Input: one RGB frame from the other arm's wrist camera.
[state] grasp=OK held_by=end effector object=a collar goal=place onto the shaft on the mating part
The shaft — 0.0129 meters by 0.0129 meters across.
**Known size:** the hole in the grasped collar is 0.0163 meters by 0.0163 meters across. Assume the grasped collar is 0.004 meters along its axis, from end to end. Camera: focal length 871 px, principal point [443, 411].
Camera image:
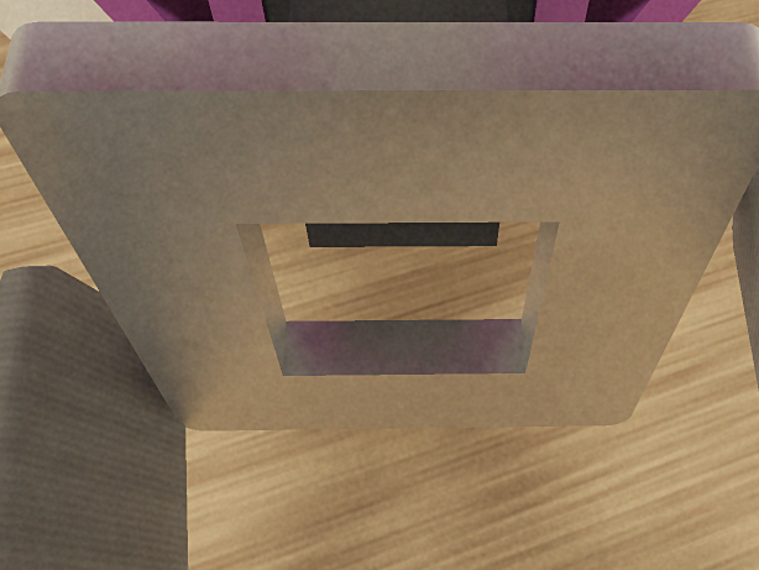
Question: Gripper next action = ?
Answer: It's lined up and straight, so push it straight on.
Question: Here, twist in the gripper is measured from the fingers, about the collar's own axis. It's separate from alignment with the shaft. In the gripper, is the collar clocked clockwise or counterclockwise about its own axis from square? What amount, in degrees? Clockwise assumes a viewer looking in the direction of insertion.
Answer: clockwise, 18°
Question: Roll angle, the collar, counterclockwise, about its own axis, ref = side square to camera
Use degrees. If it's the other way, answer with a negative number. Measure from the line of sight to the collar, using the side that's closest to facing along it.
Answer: 1
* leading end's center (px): [401, 249]
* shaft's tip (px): [401, 184]
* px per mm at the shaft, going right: 16.0
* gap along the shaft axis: 4.6 mm
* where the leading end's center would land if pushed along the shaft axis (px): [401, 189]
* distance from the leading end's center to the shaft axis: 0.5 mm
